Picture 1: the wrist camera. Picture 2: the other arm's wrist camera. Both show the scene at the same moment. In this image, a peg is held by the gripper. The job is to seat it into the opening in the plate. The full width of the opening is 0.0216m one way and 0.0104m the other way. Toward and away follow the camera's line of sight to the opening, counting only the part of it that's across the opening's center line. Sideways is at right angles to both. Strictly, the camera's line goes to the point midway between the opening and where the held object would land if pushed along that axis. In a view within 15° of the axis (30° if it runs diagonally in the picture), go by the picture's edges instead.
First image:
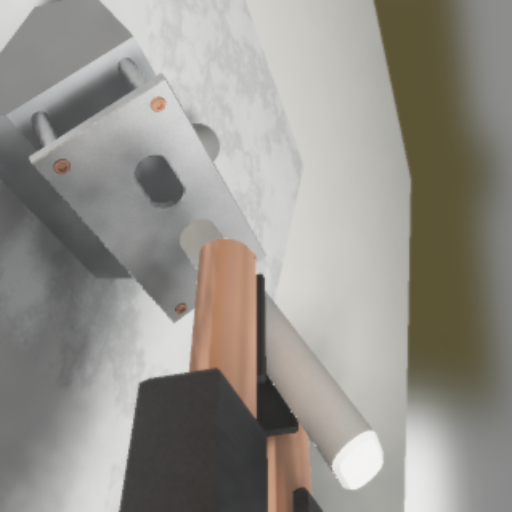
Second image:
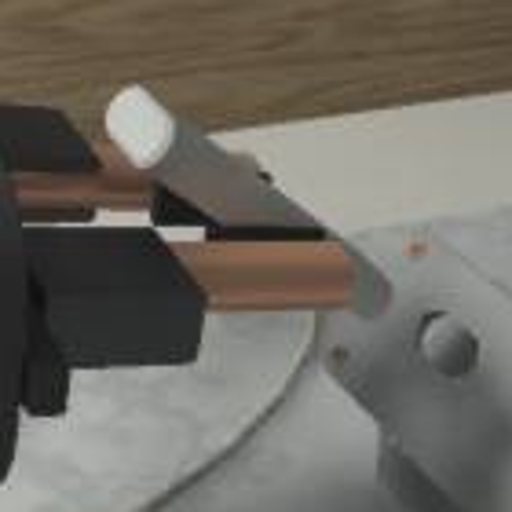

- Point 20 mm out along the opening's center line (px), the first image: (187, 222)
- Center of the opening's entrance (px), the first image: (161, 183)
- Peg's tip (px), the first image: (202, 244)
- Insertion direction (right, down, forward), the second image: [0.60, 0.28, 0.75]
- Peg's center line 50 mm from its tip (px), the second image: (197, 168)
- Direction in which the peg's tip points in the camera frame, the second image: [0.57, 0.27, 0.78]
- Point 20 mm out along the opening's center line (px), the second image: (391, 305)
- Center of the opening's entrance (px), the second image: (444, 342)
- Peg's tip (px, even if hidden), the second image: (362, 286)
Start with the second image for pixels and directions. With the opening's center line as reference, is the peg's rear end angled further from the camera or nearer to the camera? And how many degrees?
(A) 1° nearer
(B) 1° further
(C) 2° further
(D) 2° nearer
D
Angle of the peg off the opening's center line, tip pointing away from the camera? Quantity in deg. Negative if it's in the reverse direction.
+2
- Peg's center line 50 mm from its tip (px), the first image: (313, 398)
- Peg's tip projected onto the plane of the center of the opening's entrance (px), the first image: (161, 184)
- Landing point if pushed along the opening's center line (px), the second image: (445, 342)
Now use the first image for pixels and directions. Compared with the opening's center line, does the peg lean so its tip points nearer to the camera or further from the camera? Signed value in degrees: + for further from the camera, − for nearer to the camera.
-2
